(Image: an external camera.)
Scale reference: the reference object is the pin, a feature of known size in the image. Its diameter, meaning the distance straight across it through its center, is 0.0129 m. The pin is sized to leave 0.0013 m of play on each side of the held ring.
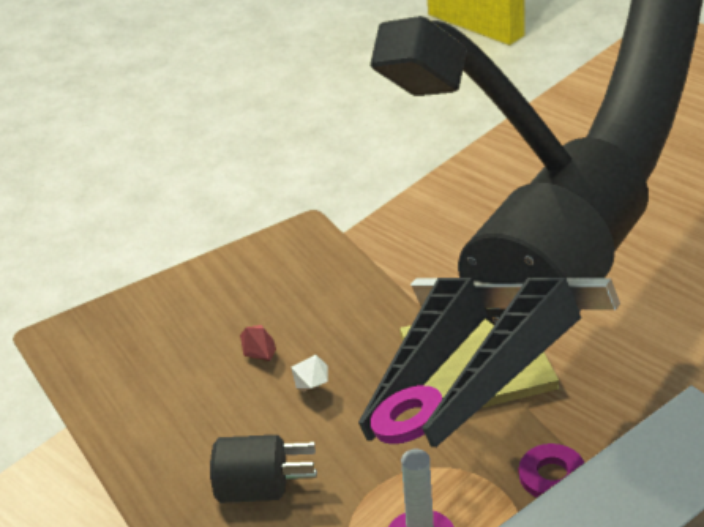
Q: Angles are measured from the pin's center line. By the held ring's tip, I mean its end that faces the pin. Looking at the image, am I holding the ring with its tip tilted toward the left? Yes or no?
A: No
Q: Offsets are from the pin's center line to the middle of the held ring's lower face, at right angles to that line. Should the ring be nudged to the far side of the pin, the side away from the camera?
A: Yes
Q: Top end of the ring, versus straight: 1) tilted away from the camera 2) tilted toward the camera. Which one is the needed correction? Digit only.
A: 2
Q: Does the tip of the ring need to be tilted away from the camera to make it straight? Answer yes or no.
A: yes
